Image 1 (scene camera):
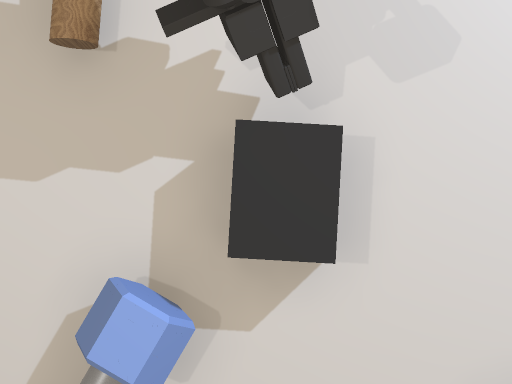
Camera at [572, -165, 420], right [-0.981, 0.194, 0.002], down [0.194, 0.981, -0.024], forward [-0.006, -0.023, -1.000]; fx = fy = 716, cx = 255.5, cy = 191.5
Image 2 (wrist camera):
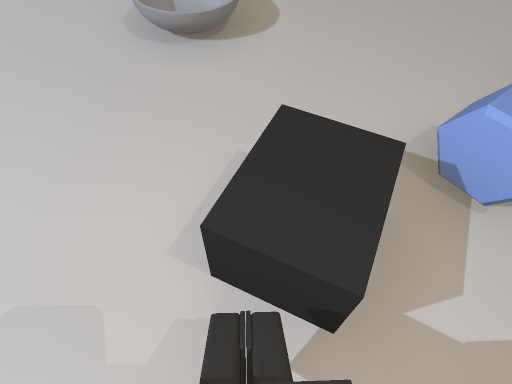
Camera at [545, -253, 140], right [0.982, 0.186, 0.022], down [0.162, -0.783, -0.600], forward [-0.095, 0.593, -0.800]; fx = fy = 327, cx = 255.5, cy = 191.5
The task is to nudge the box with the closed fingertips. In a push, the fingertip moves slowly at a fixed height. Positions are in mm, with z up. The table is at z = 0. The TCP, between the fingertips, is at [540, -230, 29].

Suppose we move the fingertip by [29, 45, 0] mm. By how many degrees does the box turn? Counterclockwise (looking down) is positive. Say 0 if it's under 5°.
32

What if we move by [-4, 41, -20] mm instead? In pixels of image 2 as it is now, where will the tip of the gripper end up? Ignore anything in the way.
[257, 255]
